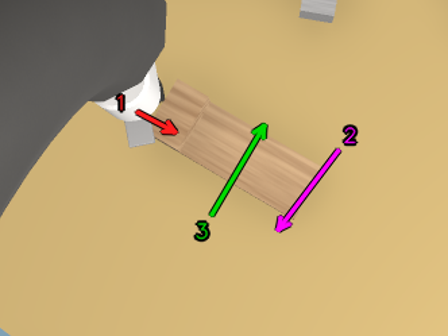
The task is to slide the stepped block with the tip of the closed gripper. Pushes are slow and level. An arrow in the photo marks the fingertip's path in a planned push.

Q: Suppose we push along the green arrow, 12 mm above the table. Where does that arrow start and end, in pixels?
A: From (211, 214) to (264, 125)

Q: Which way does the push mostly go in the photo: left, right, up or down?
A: up

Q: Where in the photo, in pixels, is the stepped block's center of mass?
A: (221, 142)

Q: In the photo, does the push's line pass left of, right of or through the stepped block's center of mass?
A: Right of it

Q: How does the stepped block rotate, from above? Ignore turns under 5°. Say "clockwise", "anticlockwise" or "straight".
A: anticlockwise
